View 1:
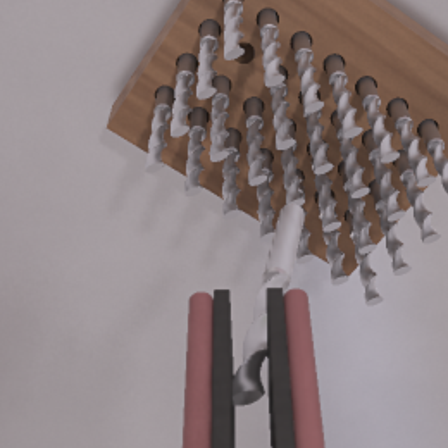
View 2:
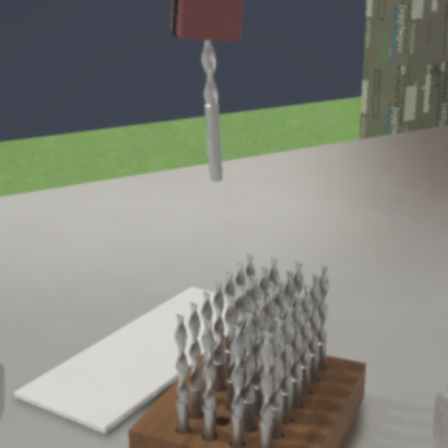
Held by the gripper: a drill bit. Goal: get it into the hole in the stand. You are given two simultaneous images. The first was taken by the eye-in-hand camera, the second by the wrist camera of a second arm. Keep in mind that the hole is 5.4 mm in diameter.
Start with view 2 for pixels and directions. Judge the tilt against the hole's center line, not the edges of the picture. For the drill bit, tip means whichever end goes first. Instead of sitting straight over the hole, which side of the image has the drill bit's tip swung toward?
Right
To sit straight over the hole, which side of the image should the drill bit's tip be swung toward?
Left
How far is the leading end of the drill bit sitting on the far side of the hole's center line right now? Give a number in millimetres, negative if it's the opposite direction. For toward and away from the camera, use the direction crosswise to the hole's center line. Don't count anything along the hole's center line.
7
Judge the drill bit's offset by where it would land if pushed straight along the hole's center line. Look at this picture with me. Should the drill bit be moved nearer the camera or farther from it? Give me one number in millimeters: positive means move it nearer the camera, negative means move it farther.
+7 mm
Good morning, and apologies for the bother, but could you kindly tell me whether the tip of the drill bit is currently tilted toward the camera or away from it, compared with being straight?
Away
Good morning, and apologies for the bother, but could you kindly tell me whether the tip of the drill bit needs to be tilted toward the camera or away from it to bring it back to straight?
Toward
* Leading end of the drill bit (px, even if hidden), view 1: (292, 214)
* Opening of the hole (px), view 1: (243, 53)
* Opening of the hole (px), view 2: (222, 421)
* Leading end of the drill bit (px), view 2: (216, 179)
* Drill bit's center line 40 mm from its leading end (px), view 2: (208, 52)
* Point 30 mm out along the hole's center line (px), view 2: (221, 341)
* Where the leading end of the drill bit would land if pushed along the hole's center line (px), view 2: (218, 410)
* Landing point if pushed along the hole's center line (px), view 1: (272, 53)
